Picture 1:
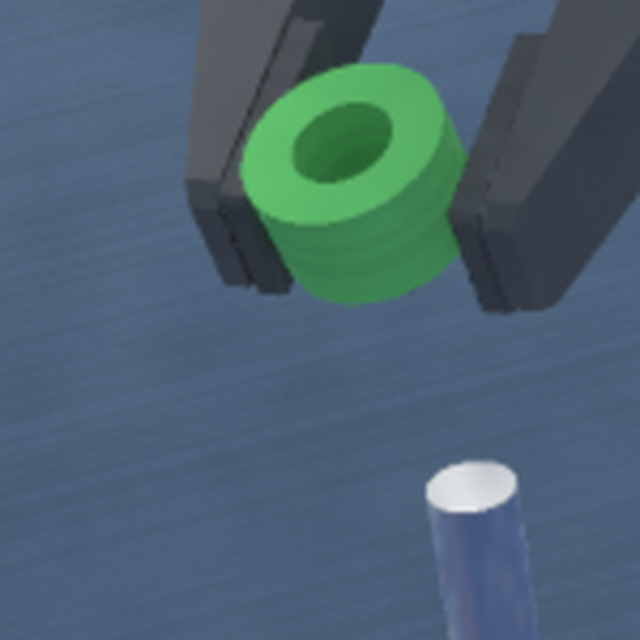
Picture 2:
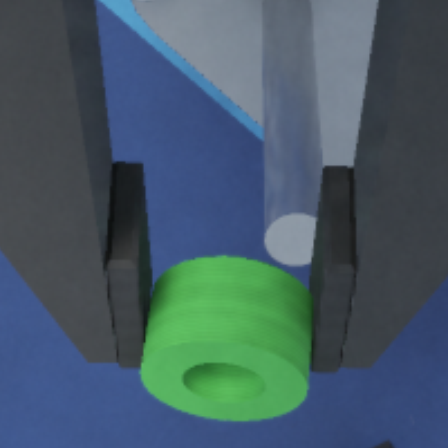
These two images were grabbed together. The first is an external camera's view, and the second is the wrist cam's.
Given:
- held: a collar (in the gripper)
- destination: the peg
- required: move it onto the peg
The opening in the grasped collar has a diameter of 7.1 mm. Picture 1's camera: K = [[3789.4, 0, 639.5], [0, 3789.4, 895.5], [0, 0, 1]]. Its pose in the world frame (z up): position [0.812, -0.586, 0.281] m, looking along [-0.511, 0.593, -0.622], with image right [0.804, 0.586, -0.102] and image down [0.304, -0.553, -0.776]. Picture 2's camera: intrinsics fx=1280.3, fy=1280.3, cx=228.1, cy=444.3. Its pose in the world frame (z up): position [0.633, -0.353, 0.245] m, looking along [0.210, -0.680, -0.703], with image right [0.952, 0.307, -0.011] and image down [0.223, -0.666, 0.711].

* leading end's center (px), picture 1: (384, 226)
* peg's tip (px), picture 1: (471, 486)
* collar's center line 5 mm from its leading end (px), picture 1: (358, 175)
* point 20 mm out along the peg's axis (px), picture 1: (431, 227)
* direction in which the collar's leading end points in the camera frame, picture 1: [0.29, 0.53, 0.80]
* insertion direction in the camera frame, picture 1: [0.10, 0.78, 0.62]
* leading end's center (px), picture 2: (233, 299)
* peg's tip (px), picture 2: (296, 240)
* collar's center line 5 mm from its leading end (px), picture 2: (227, 349)
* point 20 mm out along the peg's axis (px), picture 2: (302, 376)
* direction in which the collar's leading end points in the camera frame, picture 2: [0.10, -0.90, 0.42]
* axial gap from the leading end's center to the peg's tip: 16.5 mm
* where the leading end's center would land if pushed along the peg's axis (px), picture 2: (235, 190)
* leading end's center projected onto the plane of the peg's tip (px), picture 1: (418, 435)

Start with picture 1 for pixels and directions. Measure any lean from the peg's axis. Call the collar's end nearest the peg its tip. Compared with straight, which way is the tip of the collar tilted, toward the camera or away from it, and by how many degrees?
Away from the camera, 16°

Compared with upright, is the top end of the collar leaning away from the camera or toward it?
toward

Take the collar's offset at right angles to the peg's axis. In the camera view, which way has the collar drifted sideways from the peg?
To the left

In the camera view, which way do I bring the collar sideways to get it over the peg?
To the right

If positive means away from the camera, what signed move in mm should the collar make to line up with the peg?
-7.8 mm

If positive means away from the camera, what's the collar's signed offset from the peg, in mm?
+7.8 mm
